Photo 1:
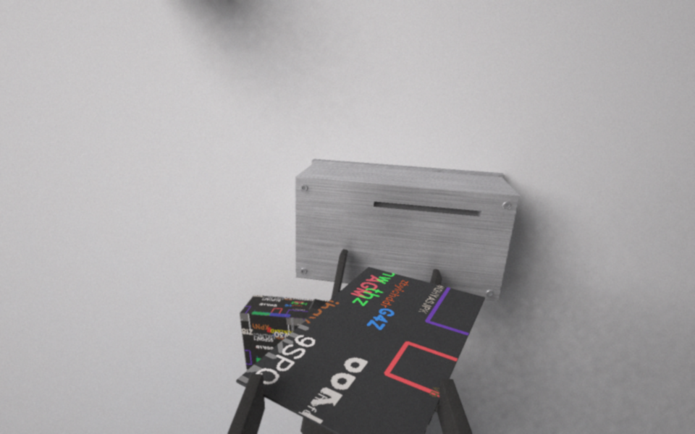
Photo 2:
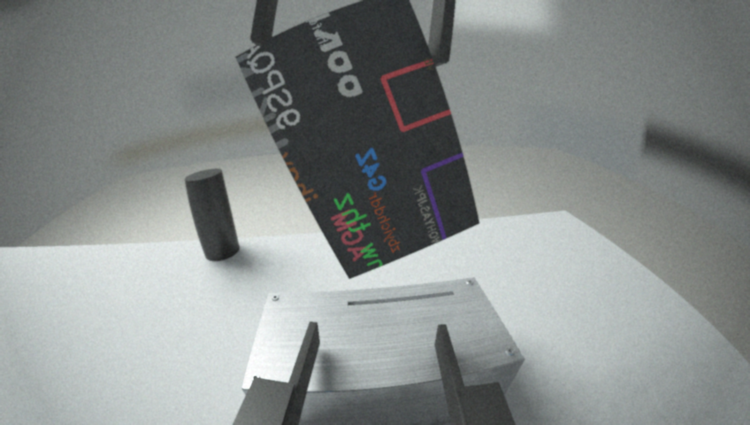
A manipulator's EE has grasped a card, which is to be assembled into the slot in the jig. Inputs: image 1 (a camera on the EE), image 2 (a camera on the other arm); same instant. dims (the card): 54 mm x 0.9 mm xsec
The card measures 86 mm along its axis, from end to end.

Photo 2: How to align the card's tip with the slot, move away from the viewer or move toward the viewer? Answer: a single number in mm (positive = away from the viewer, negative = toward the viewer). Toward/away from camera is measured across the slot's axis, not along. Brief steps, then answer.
Photo 2: tip at (415, 252), slot at (402, 299)
Photo 1: tip at (422, 281), slot at (426, 208)
Let g be the gap along the axis, d the offset away from photo 2's camera, and s the offset to the right in photo 2
s ≈ 4.5 mm
In photo 2 it looks 17.6 mm out along the axis: 0.75 g + 0.67 d - 0.01 s = 17.6
In photo 1 it looks 32.2 mm out along the axis: 0.3 g - 0.87 d + 0.4 s = 32.2
Solving: g = 41.9 mm, d = -20.5 mm
Answer: 20.5

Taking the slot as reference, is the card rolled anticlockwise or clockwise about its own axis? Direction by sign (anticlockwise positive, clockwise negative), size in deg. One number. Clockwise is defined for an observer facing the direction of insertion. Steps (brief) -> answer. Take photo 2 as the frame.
Across its tip, its midline runs from (352, 277) to (476, 224)
Matched to the slot, that would run from (352, 276) to (477, 226)
So it's rolled about 2° anticlockwise
Answer: 2

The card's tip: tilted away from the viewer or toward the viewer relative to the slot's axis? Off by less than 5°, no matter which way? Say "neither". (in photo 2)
Away

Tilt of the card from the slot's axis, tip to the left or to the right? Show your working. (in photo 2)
Tip at (415, 252)
50 mm back along its center line: (364, 123)
If it were straight, that would be at (420, 112)
The difference has a component of 55.2 px to the left
At about 3.28 px/mm, that's 55.2 / 3.28 = 16.8 mm
Its rear end leans asin(16.8 / 50) = 20° that way, so its tip points to the right
Answer: Right
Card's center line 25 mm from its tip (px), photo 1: (400, 308)
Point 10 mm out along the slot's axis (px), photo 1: (426, 214)
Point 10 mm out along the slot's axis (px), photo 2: (403, 284)
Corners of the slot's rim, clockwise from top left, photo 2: (347, 301), (452, 291), (454, 294), (347, 305)
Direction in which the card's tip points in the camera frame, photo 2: [0.36, 0.83, 0.43]
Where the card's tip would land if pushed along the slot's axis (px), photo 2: (409, 328)
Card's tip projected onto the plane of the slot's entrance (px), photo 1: (421, 244)

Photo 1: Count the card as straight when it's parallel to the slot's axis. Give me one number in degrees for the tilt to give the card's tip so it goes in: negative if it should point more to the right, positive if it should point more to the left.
+20°

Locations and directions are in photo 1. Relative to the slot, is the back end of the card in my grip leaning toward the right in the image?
No

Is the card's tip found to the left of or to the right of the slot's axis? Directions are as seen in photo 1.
Left

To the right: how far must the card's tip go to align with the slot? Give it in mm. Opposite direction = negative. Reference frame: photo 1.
3.8
